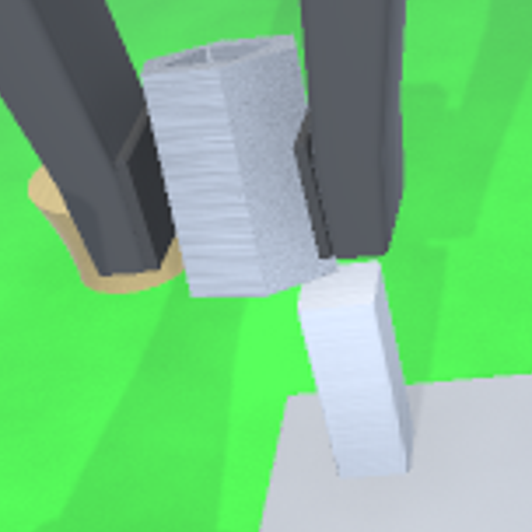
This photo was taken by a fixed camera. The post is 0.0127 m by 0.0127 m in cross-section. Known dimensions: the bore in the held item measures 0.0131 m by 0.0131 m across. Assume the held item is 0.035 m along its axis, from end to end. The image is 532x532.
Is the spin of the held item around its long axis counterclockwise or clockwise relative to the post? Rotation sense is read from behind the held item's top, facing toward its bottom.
Clockwise
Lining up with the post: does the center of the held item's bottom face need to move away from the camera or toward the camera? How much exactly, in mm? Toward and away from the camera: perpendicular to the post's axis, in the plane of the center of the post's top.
2.8 mm toward
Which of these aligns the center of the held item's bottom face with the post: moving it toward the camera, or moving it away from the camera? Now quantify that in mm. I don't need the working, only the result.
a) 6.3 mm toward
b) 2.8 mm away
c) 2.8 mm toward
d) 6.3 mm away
c
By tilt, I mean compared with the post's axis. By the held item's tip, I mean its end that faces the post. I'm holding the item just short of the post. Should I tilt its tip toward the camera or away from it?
Away from the camera.
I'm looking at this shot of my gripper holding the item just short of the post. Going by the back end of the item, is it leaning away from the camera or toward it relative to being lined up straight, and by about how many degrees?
Away from the camera, 14.8°
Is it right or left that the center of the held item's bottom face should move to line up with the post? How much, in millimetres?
11.2 mm right
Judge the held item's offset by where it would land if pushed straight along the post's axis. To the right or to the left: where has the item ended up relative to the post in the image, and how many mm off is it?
To the left, 11.2 mm
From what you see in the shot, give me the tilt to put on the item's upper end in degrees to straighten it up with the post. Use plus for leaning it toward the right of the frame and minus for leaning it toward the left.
-2.4°
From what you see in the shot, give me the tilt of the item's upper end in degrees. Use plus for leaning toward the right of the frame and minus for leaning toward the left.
2.4°
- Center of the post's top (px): [338, 285]
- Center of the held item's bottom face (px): [264, 272]
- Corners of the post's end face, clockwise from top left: [305, 268], [380, 260], [373, 303], [296, 311]
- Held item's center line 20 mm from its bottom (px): [239, 151]
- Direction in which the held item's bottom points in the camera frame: [0.16, 0.90, 0.41]
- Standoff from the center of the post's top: 3.8 mm
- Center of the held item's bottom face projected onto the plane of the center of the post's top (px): [269, 292]
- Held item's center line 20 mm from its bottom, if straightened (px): [236, 163]
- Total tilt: 15.0 degrees
